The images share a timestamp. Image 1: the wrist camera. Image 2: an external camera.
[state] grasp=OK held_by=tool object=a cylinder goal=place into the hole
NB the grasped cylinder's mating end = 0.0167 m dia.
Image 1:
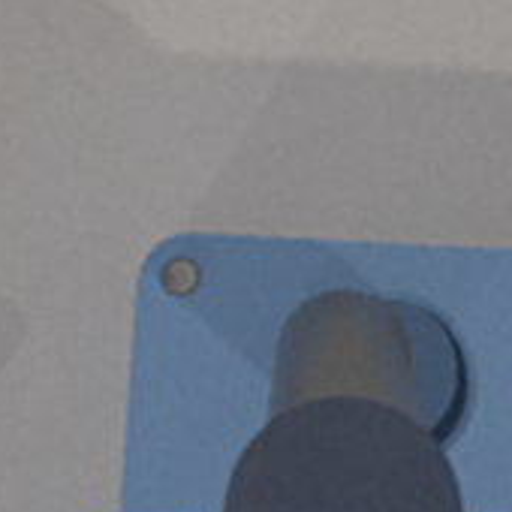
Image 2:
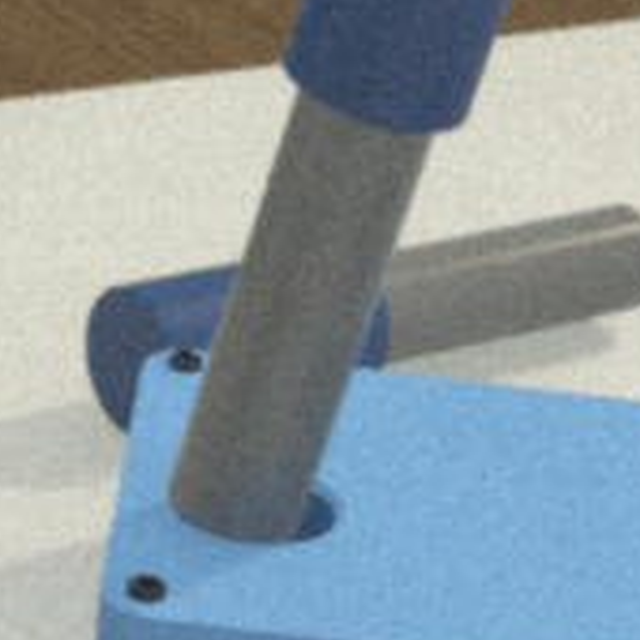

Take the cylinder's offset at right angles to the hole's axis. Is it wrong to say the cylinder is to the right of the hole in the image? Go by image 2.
Yes
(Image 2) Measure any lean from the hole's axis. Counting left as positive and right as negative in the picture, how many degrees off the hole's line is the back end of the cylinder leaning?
-12°
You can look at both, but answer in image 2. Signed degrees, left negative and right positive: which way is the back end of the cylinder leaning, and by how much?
+12°
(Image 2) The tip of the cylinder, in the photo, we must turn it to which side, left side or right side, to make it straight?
right
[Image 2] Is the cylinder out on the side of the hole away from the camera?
No
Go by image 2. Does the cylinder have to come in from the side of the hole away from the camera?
No
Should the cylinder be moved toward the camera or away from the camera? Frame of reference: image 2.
away from the camera
